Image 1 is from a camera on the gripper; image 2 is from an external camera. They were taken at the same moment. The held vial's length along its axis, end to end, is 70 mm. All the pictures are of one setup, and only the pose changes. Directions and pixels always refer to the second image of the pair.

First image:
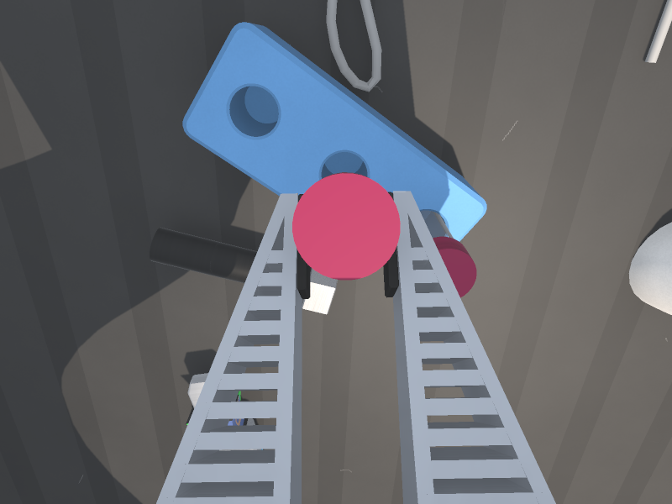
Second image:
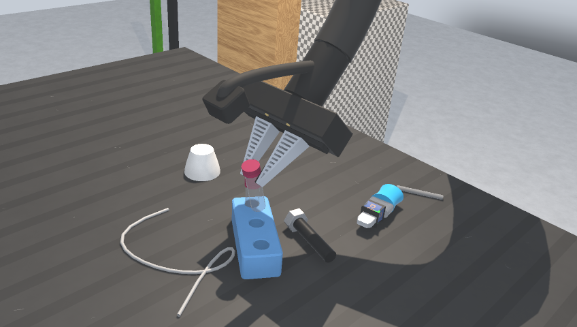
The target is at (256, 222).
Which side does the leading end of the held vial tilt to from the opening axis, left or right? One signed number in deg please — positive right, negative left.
10
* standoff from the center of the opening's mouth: 23.0 mm

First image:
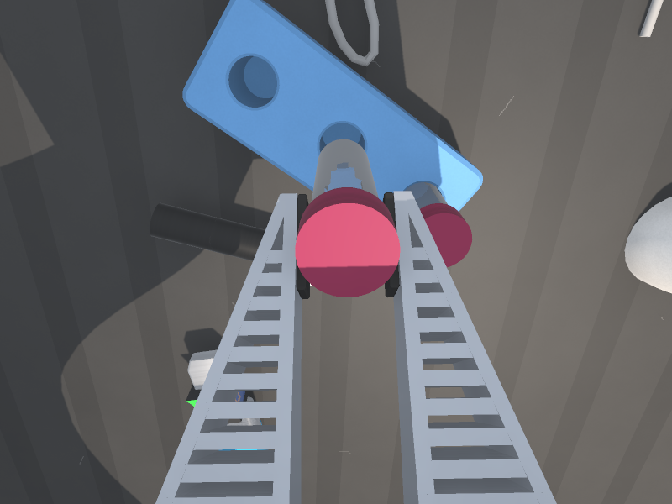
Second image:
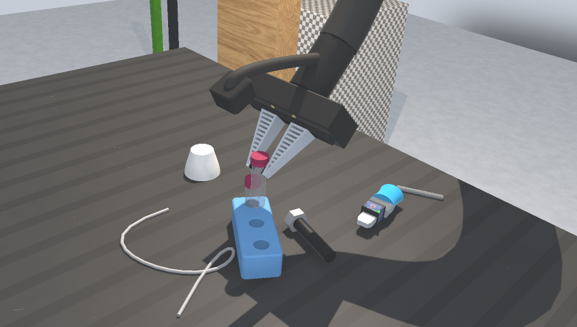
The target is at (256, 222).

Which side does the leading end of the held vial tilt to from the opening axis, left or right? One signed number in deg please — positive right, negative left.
0
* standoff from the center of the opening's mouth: 27.7 mm

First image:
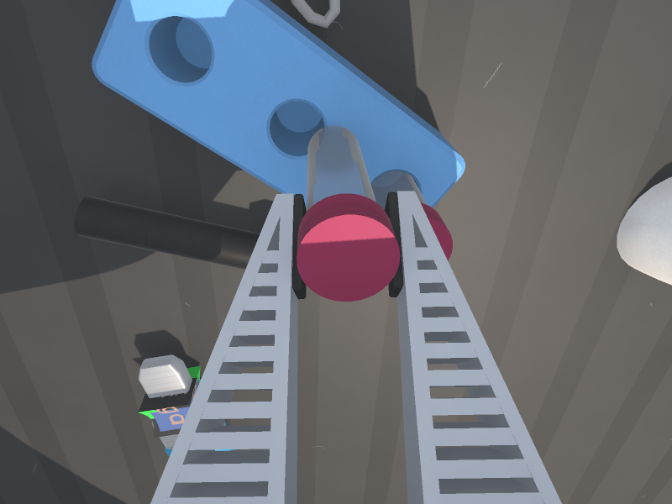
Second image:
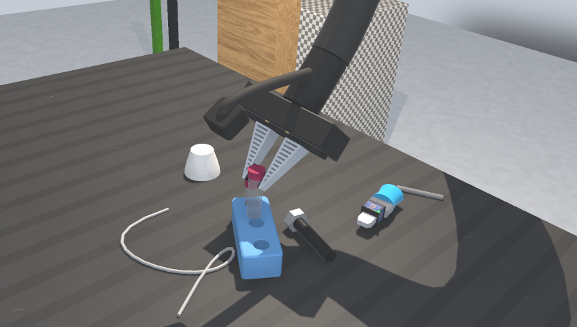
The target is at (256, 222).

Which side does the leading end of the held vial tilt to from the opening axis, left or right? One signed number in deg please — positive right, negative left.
0
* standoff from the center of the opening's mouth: 0.2 mm

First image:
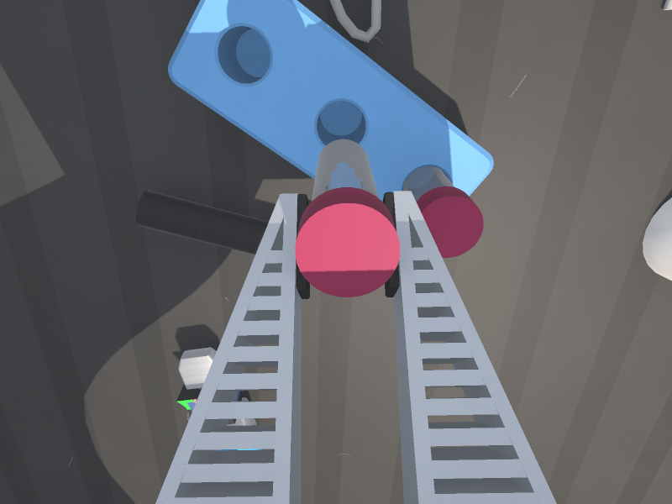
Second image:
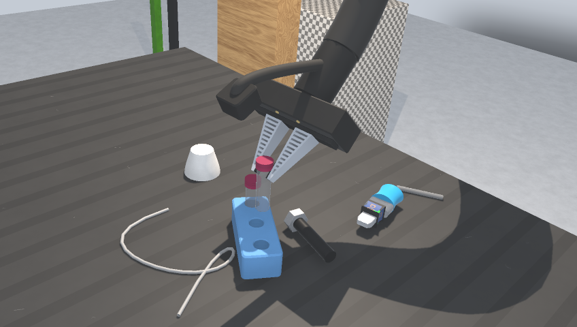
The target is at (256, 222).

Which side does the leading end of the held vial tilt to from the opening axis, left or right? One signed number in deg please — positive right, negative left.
0
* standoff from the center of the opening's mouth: 17.3 mm

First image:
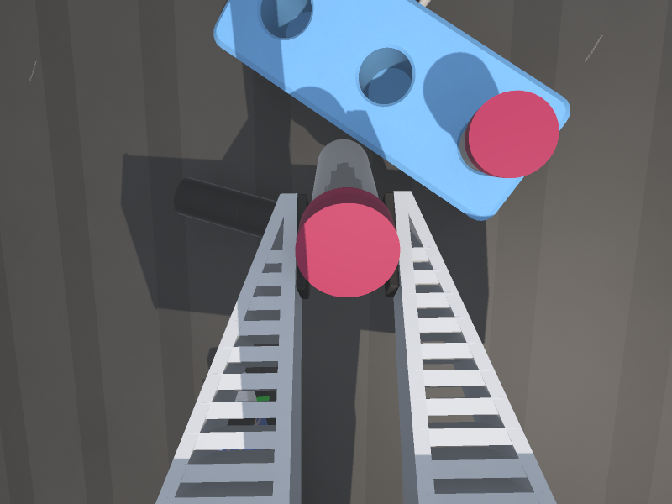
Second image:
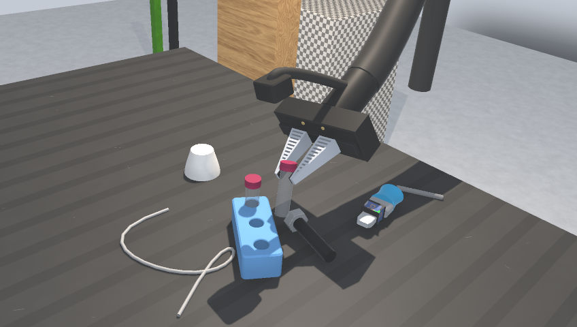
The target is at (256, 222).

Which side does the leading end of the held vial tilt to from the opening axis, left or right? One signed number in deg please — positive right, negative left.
-4
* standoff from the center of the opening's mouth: 5.0 mm
